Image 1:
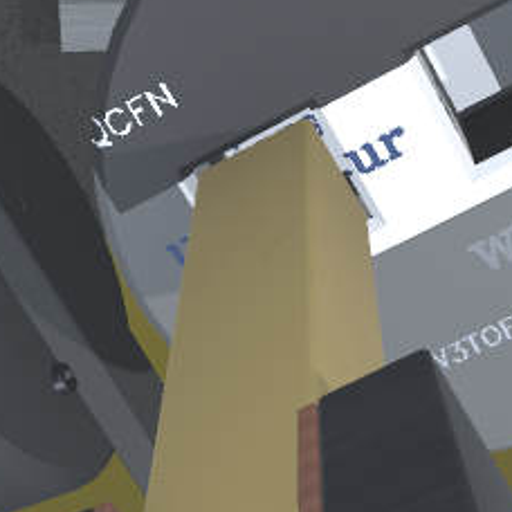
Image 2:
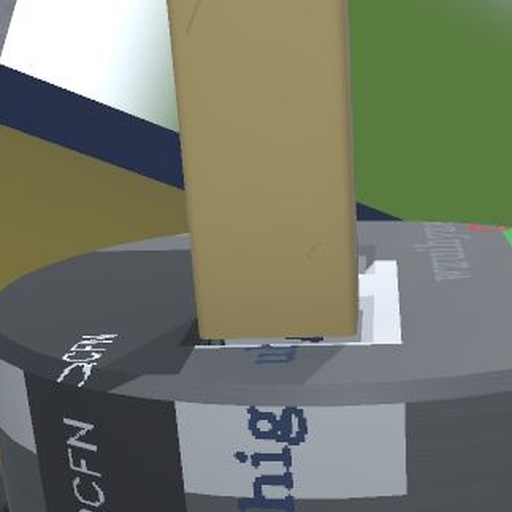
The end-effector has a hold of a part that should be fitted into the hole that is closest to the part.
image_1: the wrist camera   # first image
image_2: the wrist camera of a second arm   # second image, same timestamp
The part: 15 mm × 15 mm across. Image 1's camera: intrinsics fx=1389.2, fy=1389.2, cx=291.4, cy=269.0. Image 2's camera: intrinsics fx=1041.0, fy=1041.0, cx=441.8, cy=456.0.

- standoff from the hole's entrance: 0.2 mm
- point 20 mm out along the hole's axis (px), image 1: x=281, y=272

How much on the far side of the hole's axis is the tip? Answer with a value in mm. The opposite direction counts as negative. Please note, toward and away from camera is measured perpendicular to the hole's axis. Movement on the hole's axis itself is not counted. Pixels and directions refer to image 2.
0.0

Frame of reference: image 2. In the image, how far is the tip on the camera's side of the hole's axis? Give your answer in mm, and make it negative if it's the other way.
0.0
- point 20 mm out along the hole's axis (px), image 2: x=270, y=112
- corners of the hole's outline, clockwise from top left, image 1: x=191, y=173, x=309, y=111, x=373, y=221, x=258, y=279
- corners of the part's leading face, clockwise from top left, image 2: x=220, y=300, x=359, y=298, x=356, y=336, x=197, y=339
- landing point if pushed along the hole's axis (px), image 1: x=283, y=197
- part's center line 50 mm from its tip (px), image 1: x=279, y=429
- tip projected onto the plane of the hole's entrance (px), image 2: x=284, y=318

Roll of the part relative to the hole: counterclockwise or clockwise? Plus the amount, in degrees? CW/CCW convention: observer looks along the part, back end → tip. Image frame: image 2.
0°
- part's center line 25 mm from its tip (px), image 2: x=266, y=53
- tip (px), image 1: x=283, y=198
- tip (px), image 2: x=284, y=317
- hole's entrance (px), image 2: x=284, y=318
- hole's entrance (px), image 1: x=283, y=197
